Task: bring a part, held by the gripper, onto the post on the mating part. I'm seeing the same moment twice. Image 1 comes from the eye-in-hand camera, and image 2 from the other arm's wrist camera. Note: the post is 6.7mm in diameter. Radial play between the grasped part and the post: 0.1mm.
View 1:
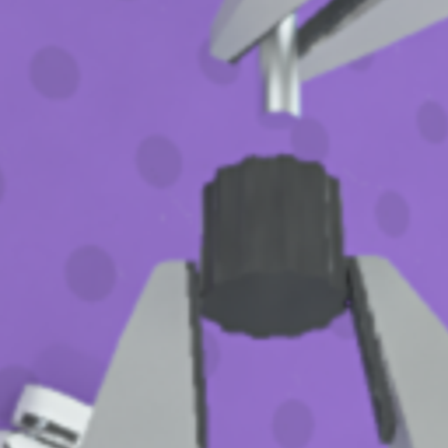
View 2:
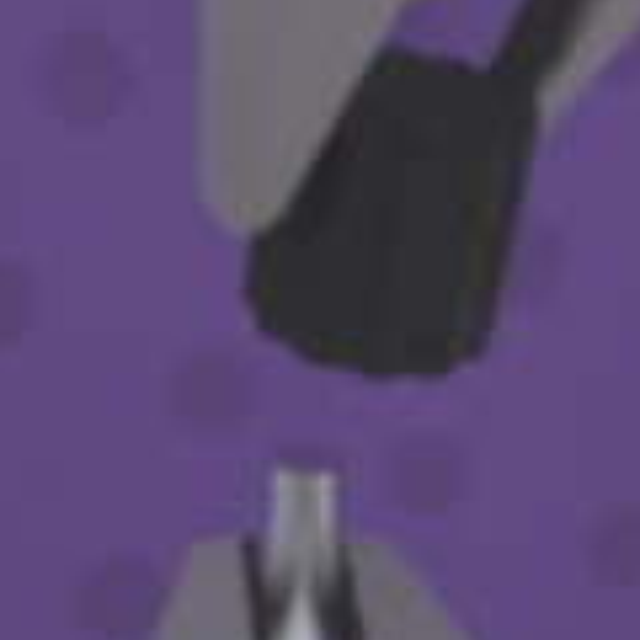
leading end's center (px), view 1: (272, 194)
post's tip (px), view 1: (278, 120)
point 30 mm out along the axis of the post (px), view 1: (279, 295)
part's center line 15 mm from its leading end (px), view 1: (273, 280)
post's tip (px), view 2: (307, 457)
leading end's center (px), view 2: (368, 310)
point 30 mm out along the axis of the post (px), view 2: (322, 131)
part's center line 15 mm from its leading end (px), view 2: (399, 148)
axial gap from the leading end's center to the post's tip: 1.55 cm
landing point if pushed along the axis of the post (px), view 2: (358, 474)
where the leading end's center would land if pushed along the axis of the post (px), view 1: (271, 105)
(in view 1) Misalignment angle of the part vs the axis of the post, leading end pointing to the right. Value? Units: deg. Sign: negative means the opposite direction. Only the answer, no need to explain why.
-1
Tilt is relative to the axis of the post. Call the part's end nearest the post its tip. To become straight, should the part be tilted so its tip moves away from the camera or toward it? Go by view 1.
It should be tilted so its tip moves toward the camera.
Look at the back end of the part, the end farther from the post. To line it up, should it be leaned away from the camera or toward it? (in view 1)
Away
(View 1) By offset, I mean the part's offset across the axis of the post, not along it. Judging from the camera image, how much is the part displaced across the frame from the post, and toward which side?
1.1 mm toward the left
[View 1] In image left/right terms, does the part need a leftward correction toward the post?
No
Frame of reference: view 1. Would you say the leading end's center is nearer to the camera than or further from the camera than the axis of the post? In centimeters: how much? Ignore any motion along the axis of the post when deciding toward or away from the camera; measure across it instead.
nearer, 0.51 cm
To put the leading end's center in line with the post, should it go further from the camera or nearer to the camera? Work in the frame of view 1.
further
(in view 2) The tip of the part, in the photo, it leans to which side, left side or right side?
left
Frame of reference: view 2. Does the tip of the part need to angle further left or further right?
Further right
